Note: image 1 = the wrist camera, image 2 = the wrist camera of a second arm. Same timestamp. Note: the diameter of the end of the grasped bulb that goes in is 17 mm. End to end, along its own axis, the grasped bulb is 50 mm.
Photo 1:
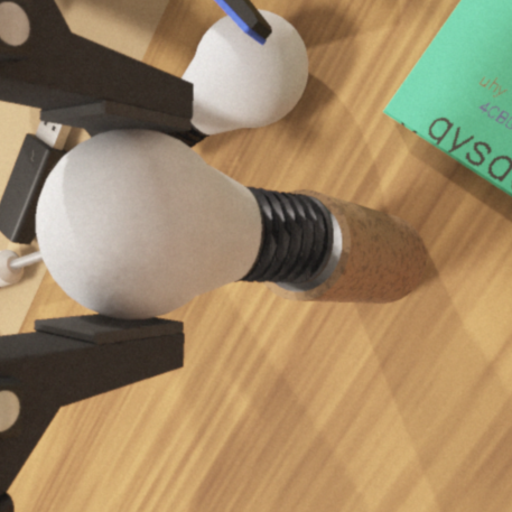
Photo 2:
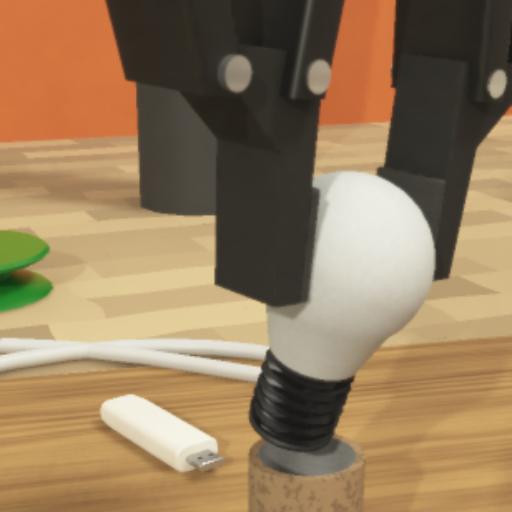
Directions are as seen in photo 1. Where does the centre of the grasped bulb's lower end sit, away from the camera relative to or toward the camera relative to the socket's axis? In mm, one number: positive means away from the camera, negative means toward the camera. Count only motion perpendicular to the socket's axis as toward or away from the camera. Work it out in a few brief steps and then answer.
Photo 1: leading end at (304, 239), socket at (298, 244)
Photo 2: leading end at (289, 425), socket at (306, 454)
Let g be the gap along the axis, d the offset away from photo 1's camera, and s the offset downward in photo 1
s ≈ -1.2 mm
In photo 1 it looks -0.9 mm out along the axis: 0.5 g + 0.87 d + 0.01 s = -0.9
In photo 2 it looks 5.3 mm out along the axis: 0.9 g - 0.33 d + 0.27 s = 5.3
Solving: g = 4.9 mm, d = -3.8 mm
Final answer: -3.8

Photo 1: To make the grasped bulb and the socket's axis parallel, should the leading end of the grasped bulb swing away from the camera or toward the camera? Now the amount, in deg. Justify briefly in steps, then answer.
Leading end at (304, 239)
50 mm back along its center line: (46, 217)
If it were straight, that would be at (111, 204)
The difference has a component of 77.2 px away from the camera
At about 4.89 px/mm, that's 77.2 / 4.89 = 15.8 mm
Its back end leans asin(15.8 / 50) = 18° that way, so its leading end points toward the camera
Final answer: away, 18 degrees

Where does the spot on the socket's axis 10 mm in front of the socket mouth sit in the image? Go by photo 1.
(271, 240)

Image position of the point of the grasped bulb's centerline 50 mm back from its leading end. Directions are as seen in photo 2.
(371, 184)

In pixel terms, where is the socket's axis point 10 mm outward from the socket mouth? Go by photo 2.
(308, 405)

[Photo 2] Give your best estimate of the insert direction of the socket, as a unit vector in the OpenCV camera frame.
[-0.01, 0.92, 0.38]

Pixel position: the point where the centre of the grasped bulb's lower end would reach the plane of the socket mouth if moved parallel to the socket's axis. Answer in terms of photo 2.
(289, 448)

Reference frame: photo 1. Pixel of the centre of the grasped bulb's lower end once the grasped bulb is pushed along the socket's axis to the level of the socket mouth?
(316, 241)
